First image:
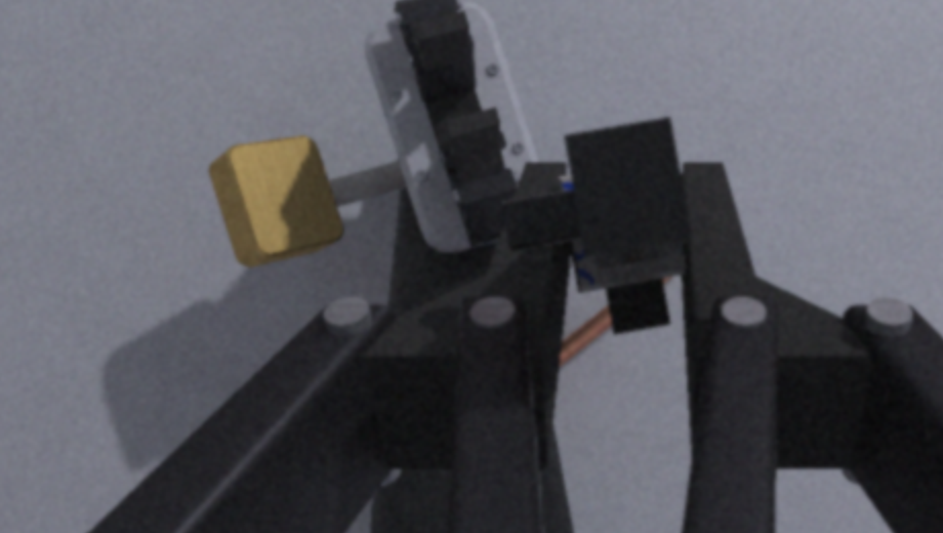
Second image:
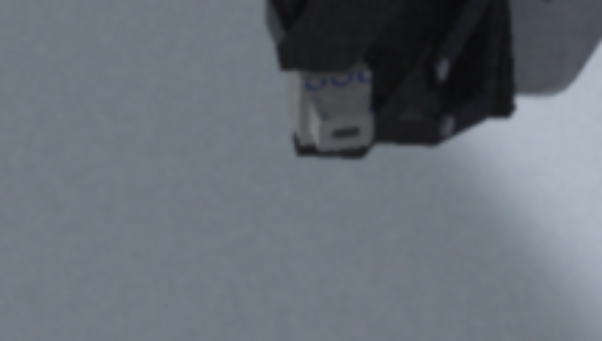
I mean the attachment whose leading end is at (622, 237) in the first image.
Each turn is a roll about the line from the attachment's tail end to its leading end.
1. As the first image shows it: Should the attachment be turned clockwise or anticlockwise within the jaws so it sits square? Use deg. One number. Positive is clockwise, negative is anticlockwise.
10.2
